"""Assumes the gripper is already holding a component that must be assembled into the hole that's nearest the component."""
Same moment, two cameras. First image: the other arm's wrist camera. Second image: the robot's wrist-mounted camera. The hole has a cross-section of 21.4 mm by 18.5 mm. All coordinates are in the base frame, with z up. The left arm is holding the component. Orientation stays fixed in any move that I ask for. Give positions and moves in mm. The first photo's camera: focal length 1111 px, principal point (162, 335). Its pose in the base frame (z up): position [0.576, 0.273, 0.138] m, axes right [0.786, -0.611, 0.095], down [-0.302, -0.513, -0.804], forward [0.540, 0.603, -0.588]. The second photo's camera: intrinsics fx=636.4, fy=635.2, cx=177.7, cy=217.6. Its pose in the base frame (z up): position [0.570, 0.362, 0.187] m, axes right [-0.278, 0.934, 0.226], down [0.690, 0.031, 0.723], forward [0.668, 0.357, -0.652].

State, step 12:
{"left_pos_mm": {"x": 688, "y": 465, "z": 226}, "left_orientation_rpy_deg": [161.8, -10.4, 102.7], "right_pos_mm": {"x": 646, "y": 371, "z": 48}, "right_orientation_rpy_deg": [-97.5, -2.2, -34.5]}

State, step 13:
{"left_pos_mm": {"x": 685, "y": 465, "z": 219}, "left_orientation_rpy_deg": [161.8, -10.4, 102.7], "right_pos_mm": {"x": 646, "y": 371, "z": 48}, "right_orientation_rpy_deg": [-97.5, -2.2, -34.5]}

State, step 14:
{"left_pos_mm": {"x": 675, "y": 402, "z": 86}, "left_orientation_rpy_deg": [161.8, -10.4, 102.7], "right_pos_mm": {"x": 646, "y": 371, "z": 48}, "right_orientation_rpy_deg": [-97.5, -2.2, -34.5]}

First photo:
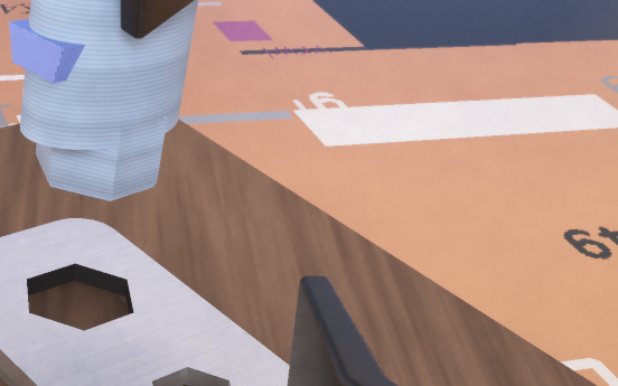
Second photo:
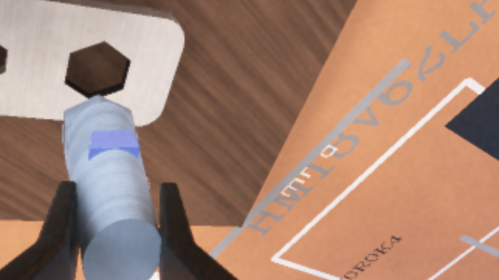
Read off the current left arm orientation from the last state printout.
[161.8, -10.4, 102.7]
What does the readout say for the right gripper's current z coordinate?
48 mm
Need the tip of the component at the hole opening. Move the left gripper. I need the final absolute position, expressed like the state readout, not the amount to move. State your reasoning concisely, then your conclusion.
Now at {"x": 675, "y": 402, "z": 86}
Move by {"x": 2, "y": 5, "z": -28}
x: 675 + 2 = 677
y: 402 + 5 = 407
z: 86 - 28 = 58
Answer: {"x": 677, "y": 407, "z": 58}
